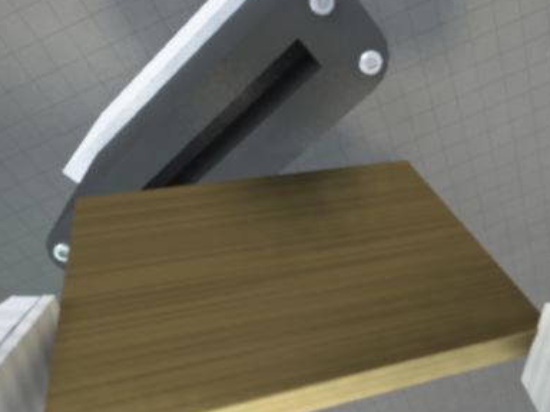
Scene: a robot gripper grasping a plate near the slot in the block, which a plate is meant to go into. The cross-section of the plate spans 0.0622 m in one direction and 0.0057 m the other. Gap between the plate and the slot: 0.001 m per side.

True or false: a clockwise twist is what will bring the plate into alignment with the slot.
False

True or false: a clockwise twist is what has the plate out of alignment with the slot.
True

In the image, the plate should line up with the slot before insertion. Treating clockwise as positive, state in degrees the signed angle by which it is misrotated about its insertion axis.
+43°

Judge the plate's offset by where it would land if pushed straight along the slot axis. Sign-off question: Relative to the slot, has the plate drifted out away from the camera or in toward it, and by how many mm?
In toward the camera, 1.7 mm

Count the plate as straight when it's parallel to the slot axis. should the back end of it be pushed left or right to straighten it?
left

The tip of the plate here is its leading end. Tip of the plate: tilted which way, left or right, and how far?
9° to the left

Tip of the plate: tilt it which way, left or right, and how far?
9° to the right

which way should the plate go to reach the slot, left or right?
left

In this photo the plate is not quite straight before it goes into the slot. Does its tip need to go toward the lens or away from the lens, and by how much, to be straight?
Away from the lens, 5°

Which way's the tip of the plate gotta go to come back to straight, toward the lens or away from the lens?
Away
